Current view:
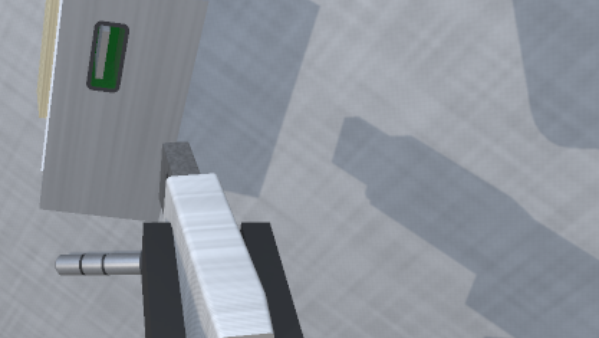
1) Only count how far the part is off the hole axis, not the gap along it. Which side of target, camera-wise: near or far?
Far.

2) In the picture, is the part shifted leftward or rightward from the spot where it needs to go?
It's shifted rightward.

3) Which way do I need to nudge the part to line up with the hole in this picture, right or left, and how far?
Left, 10.1 mm

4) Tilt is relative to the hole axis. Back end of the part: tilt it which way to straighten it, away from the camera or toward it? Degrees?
Toward the camera, 4°

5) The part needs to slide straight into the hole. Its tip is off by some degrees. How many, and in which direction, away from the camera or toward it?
4 degrees, toward the camera.

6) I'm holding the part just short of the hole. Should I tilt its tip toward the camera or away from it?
Away from the camera.

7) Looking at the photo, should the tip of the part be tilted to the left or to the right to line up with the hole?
To the right.

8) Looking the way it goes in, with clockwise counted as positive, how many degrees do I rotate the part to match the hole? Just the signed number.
+8
